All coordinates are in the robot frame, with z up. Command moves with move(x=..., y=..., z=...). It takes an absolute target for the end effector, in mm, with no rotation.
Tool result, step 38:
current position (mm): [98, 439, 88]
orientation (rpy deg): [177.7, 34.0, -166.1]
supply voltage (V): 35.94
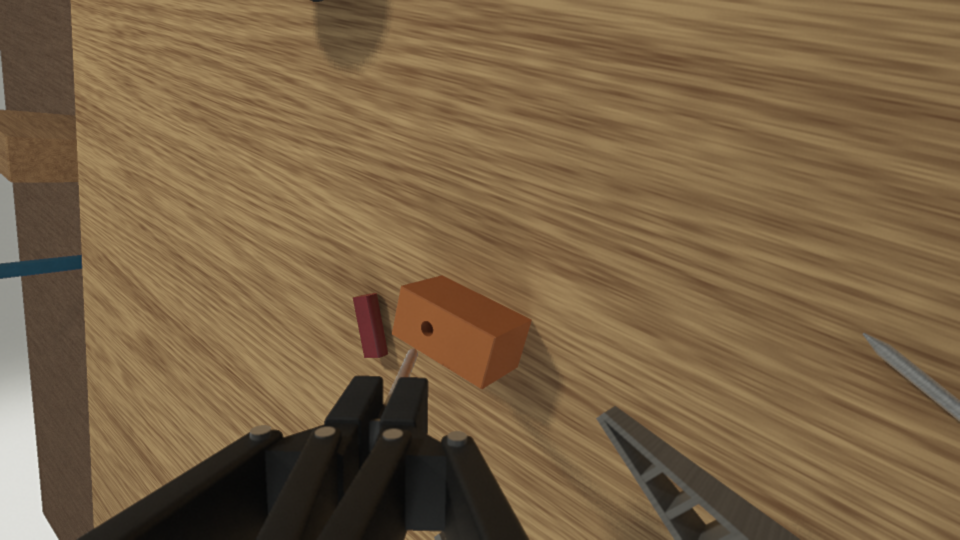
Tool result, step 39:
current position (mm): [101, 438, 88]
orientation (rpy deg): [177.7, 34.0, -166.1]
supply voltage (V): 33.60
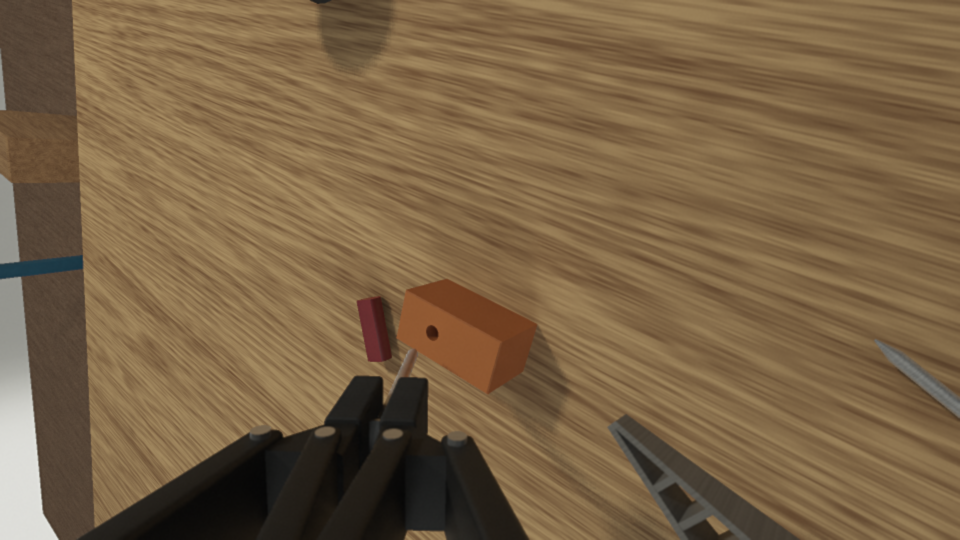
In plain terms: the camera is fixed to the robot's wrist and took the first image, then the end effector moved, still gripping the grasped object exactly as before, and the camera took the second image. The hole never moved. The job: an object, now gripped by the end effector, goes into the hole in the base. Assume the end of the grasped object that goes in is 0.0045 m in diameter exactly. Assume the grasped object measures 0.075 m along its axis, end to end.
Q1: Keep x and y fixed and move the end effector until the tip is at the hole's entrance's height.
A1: move(x=101, y=438, z=77)
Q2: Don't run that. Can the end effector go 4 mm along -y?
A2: move(x=101, y=434, z=88)
